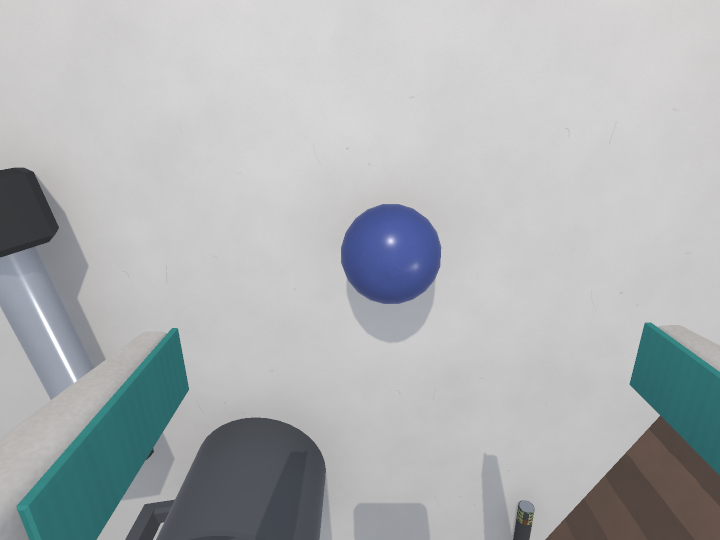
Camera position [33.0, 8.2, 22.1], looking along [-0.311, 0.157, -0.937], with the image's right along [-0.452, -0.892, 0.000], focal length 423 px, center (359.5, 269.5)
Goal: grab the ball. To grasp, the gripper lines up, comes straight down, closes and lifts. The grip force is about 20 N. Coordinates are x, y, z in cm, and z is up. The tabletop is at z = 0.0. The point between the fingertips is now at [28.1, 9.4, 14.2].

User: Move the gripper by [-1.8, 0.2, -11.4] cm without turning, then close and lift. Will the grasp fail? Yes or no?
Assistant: No

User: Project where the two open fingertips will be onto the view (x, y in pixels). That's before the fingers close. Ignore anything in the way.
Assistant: [294, 261] and [495, 258]
